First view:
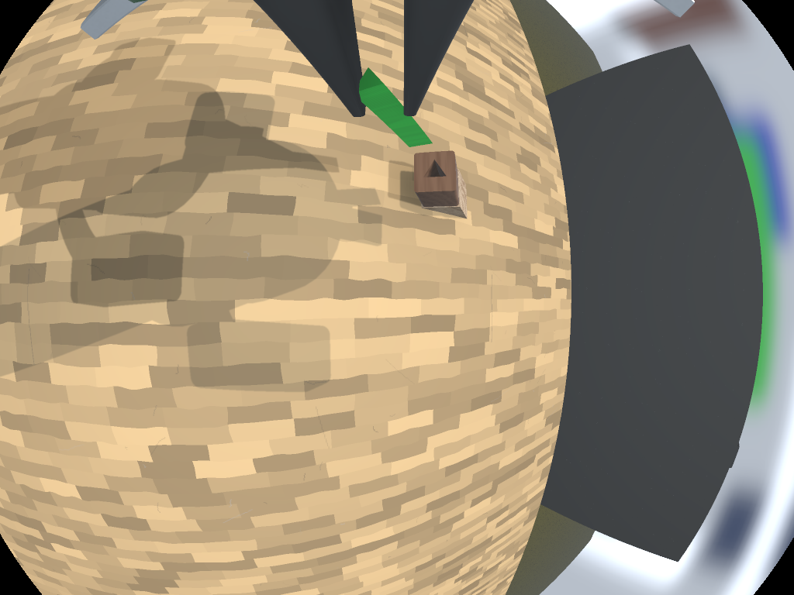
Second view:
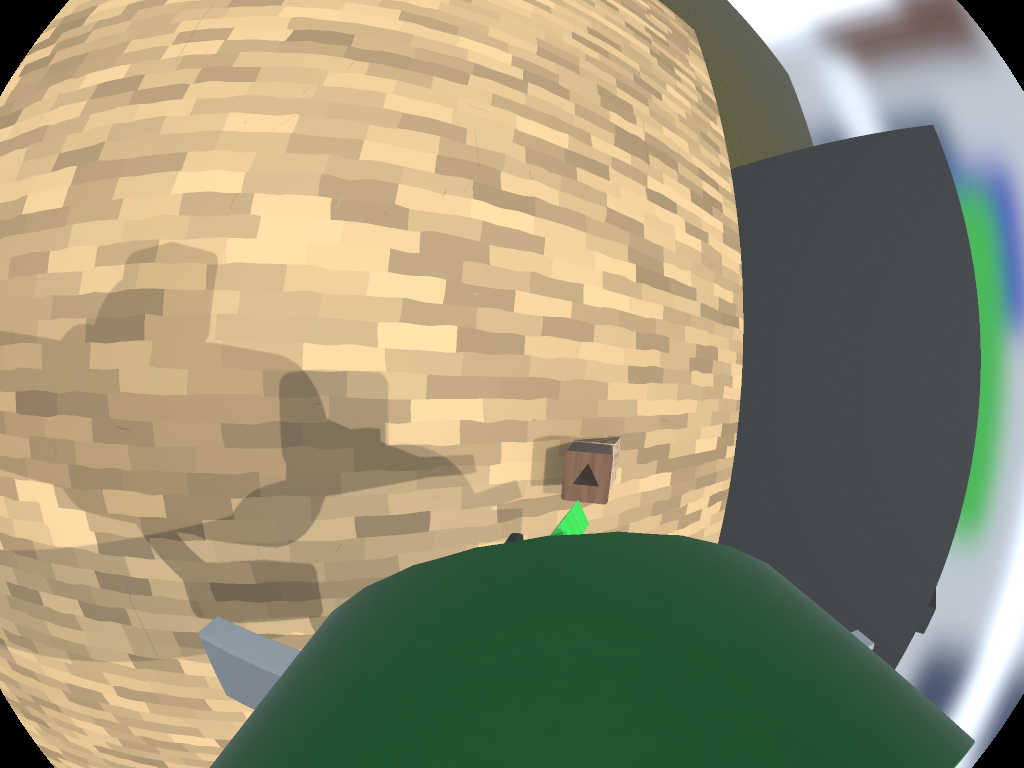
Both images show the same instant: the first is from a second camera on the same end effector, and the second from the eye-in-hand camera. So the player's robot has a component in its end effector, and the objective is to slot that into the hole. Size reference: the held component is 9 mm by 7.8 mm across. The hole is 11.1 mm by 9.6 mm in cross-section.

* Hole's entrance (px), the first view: [434, 170]
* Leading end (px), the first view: [420, 139]
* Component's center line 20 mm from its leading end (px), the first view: [398, 113]
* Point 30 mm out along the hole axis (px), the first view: [423, 138]
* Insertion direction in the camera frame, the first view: [0.25, -0.02, 0.97]
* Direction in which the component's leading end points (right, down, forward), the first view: [0.41, -0.09, 0.91]
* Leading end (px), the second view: [576, 514]
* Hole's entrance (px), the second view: [586, 477]
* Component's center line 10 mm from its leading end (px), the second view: [567, 527]
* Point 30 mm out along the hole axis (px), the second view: [579, 501]
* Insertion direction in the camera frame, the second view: [0.27, -0.04, 0.96]
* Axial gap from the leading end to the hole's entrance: 34.7 mm
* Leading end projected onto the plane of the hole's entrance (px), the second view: [585, 484]
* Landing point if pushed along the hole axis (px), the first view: [434, 176]
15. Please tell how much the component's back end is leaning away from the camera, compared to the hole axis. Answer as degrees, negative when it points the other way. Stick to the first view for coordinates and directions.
-2.1
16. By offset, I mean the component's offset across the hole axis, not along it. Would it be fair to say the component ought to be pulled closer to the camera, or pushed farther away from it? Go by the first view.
pushed
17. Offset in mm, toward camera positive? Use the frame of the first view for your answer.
2.8 mm
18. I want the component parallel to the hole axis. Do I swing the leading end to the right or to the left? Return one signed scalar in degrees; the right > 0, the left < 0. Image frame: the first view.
-10.2
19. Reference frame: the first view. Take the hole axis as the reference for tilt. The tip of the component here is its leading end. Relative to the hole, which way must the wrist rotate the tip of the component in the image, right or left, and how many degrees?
Left, 10.2 degrees
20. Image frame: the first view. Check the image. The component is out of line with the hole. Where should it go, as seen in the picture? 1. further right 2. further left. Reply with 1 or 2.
1
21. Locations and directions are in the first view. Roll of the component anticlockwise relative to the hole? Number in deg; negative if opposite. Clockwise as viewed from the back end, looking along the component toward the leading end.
0.0
